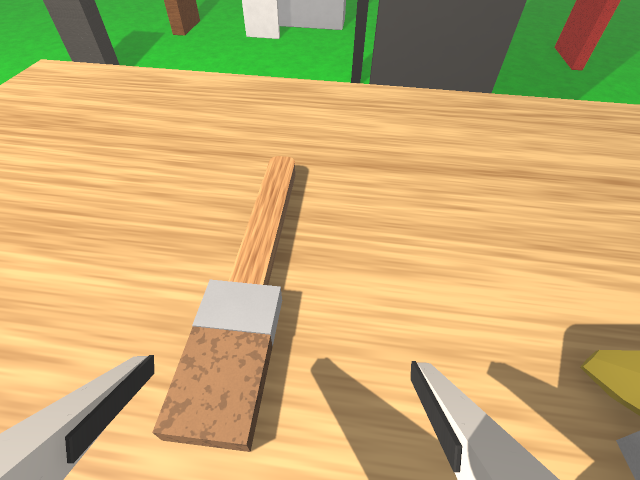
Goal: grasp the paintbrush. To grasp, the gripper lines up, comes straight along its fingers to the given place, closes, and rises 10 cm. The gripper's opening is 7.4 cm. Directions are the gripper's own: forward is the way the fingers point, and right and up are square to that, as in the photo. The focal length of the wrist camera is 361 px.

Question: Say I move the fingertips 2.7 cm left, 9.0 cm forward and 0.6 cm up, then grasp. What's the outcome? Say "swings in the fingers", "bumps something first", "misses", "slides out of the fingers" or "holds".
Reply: holds

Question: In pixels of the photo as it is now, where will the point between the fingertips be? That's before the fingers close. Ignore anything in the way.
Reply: (250, 273)

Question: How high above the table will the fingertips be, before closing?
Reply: 0.9 cm

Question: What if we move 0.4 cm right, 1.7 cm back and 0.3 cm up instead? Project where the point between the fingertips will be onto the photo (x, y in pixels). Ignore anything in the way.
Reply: (291, 390)

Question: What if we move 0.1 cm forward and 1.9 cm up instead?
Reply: (283, 301)

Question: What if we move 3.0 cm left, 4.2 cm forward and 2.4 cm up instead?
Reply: (218, 256)

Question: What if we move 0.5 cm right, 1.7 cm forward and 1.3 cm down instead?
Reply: (301, 378)

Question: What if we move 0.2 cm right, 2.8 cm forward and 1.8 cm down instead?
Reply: (295, 375)

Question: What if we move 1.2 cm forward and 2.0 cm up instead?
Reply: (287, 287)

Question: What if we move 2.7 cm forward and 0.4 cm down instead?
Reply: (290, 341)

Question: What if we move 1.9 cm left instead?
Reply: (215, 365)
